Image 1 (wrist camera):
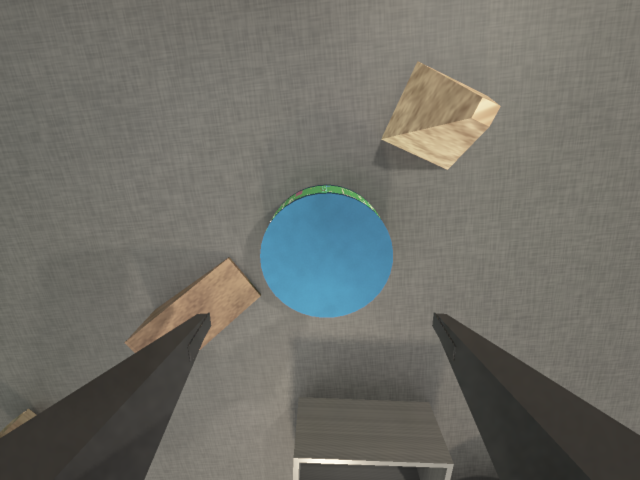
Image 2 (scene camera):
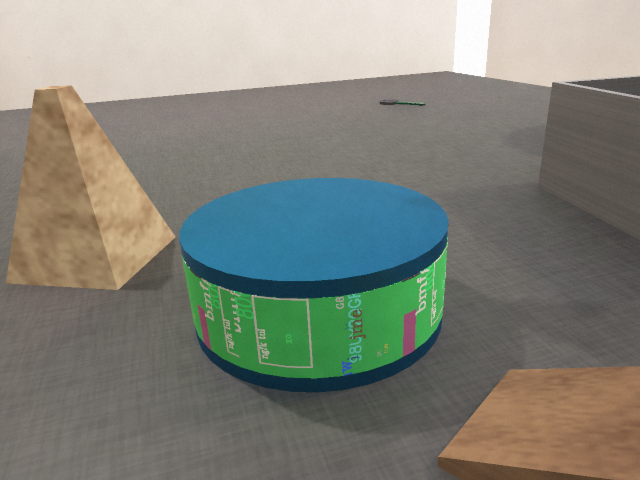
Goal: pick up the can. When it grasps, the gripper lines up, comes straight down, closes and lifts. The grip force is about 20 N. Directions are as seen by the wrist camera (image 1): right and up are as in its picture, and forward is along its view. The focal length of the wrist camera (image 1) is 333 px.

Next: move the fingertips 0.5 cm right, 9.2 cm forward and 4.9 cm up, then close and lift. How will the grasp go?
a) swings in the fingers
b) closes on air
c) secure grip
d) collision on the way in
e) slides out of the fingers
c

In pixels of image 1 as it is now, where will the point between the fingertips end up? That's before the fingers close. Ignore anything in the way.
(328, 215)

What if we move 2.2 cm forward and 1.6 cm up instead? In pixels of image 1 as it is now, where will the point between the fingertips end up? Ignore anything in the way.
(321, 273)

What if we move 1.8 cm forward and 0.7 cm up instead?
(321, 294)

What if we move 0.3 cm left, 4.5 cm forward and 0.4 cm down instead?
(316, 306)

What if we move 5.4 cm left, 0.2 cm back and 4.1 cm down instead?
(186, 423)

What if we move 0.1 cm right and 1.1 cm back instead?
(324, 325)

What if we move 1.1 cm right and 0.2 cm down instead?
(348, 323)

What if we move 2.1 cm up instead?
(321, 266)
